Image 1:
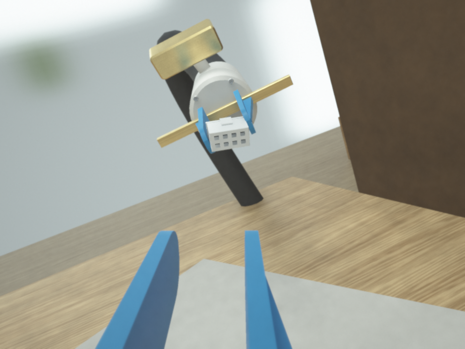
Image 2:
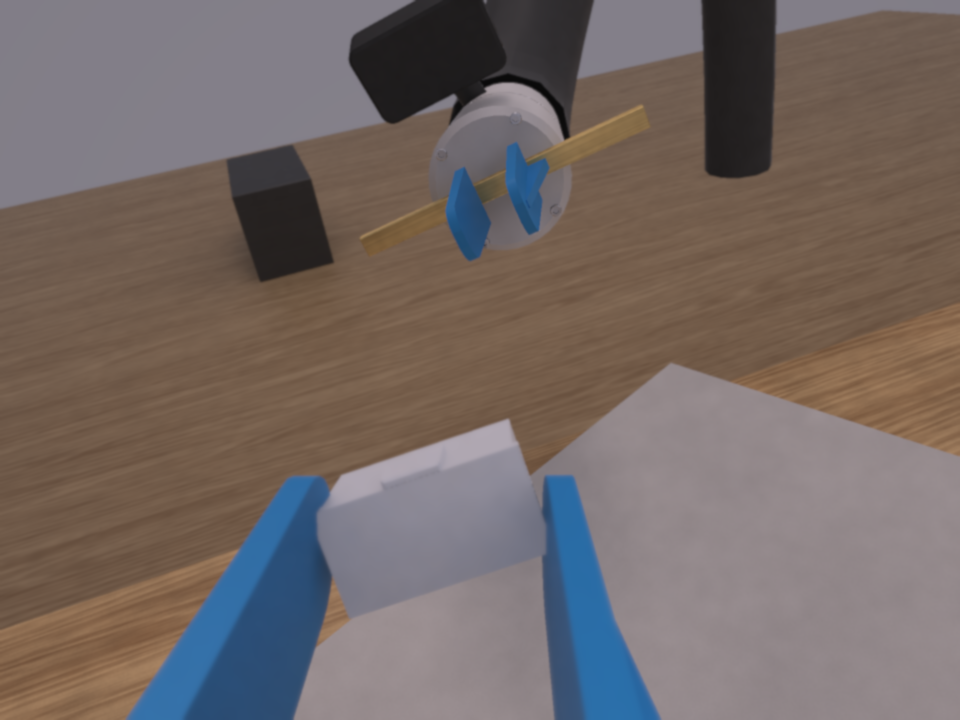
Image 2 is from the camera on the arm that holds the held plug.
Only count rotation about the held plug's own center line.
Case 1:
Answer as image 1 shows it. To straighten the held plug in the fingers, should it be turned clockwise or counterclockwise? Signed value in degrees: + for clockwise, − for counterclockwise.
-18.6

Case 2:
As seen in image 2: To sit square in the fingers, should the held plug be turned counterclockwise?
No
